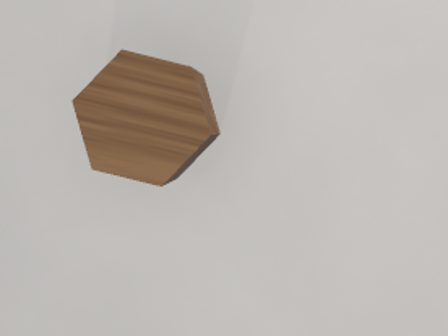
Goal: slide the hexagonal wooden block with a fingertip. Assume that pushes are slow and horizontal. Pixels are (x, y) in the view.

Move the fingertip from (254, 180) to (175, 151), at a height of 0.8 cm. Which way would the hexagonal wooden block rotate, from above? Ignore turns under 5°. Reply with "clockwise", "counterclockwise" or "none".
clockwise
